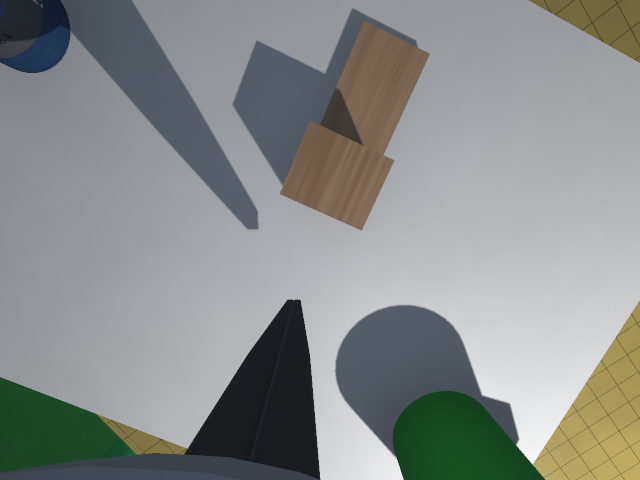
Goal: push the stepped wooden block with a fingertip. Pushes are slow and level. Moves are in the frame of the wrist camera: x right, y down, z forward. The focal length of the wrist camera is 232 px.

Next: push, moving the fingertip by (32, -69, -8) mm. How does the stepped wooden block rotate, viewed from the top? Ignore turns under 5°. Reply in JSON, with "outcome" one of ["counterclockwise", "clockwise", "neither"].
{"outcome": "counterclockwise"}
